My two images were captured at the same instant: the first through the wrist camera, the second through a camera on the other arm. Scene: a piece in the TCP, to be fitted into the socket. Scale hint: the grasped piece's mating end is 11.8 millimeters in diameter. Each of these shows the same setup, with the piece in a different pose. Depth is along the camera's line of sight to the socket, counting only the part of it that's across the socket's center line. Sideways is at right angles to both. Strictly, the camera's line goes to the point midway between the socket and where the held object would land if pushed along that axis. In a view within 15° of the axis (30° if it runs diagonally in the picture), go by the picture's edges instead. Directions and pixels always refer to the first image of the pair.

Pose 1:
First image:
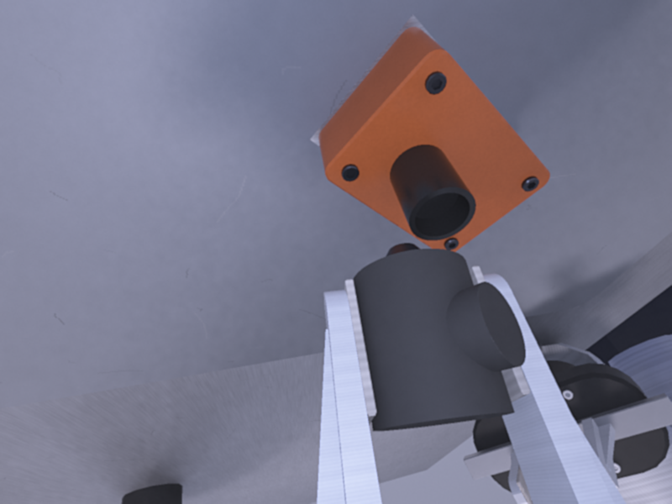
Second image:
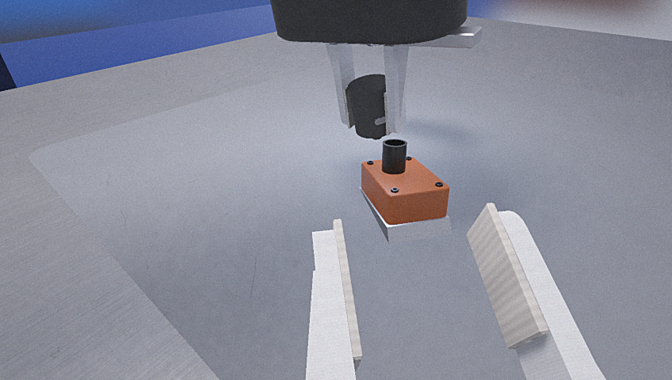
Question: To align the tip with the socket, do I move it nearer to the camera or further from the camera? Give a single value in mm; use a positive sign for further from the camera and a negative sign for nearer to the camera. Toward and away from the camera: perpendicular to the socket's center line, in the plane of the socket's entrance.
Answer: -1.2
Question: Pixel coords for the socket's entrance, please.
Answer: (442, 215)
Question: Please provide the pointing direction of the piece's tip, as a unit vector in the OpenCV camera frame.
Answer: [-0.11, -0.87, 0.48]
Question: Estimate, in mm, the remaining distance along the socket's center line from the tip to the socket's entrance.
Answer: 3.7 mm

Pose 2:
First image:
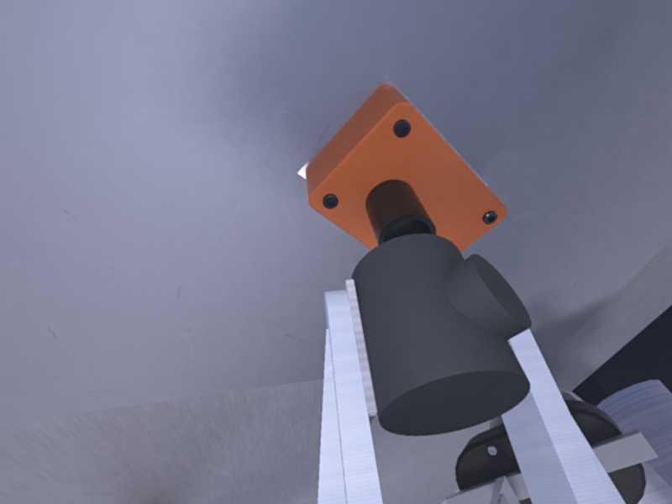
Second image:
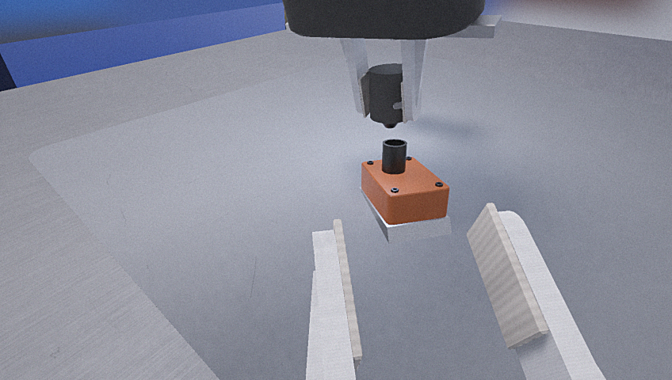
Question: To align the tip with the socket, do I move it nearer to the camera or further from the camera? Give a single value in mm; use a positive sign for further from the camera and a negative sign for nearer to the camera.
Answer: 4.4
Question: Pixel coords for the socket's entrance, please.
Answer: (407, 239)
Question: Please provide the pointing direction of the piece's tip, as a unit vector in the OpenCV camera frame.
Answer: [-0.13, -0.70, 0.71]
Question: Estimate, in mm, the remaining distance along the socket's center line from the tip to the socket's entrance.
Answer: 8.9 mm

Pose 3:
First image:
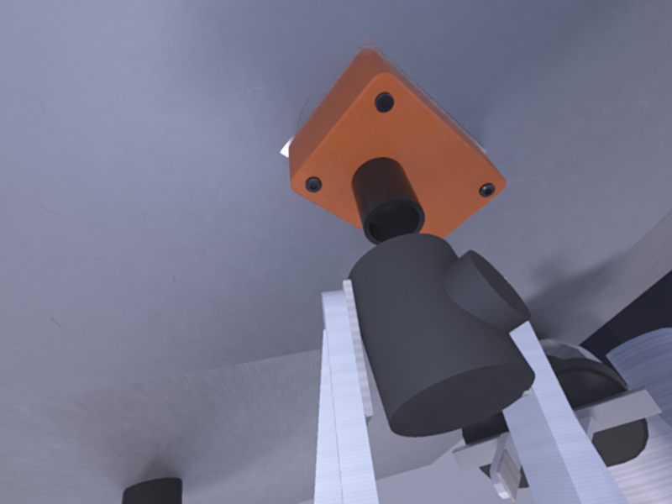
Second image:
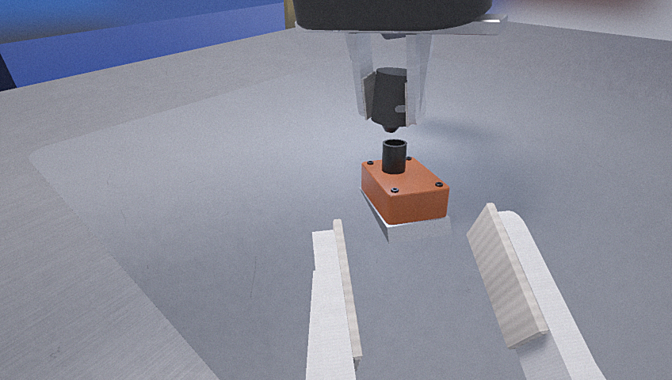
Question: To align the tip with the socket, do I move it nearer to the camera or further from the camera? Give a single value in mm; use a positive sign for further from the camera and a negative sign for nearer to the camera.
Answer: -1.6
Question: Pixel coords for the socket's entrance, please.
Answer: (394, 224)
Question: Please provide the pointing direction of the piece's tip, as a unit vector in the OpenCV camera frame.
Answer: [-0.22, -0.68, 0.70]
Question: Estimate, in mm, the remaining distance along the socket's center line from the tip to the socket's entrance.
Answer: 7.7 mm

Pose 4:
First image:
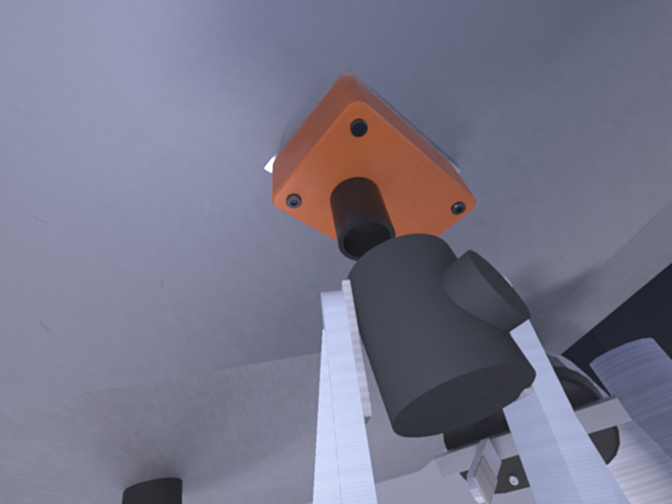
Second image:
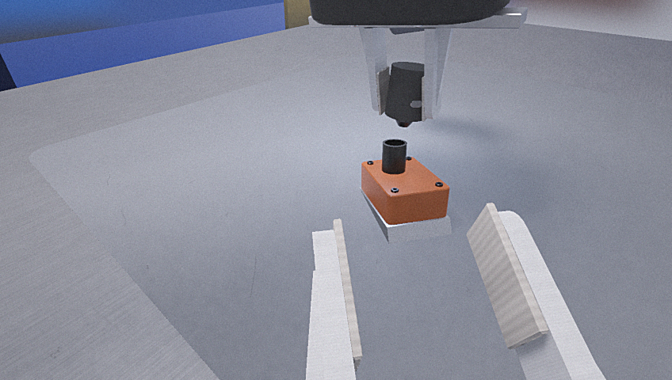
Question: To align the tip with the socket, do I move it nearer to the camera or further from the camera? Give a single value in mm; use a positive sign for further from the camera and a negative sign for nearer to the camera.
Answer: 3.3
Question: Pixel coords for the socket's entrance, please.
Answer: (367, 240)
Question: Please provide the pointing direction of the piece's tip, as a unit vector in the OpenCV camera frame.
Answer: [-0.24, -0.68, 0.70]
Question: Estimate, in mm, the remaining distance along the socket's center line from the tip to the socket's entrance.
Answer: 10.2 mm

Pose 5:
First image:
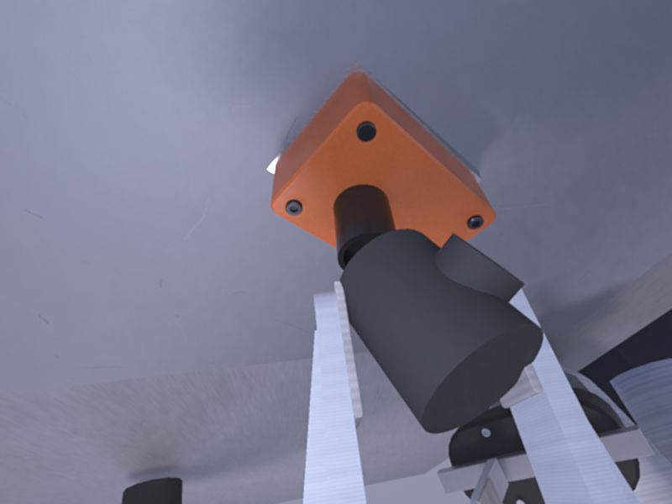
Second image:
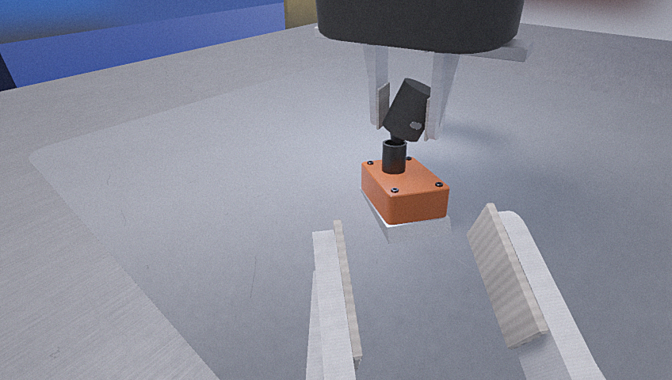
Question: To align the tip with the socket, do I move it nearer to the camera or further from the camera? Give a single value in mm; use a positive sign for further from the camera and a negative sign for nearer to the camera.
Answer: 0.0
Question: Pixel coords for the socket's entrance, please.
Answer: (369, 256)
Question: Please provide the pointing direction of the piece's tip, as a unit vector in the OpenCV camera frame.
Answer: [-0.44, -0.53, 0.72]
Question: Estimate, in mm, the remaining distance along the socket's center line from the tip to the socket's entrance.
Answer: 1.5 mm

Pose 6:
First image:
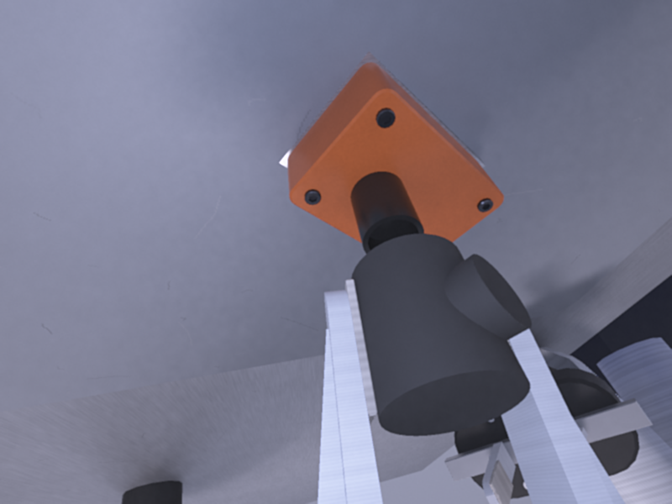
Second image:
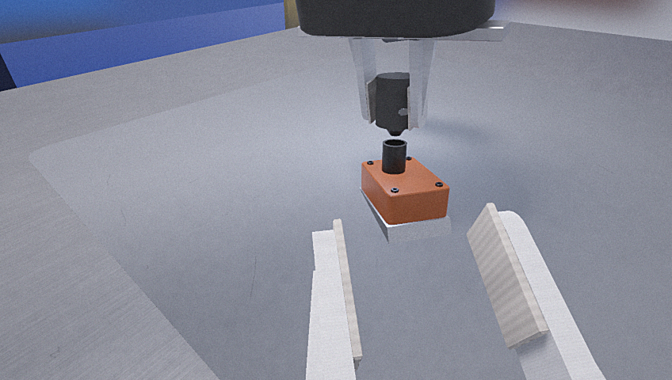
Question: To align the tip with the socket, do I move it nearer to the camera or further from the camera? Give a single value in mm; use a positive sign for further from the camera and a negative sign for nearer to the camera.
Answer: 0.0
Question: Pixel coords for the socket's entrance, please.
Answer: (393, 239)
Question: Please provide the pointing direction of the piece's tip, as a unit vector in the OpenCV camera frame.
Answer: [-0.13, -0.70, 0.71]
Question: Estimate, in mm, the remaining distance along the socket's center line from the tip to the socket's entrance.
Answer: 5.0 mm
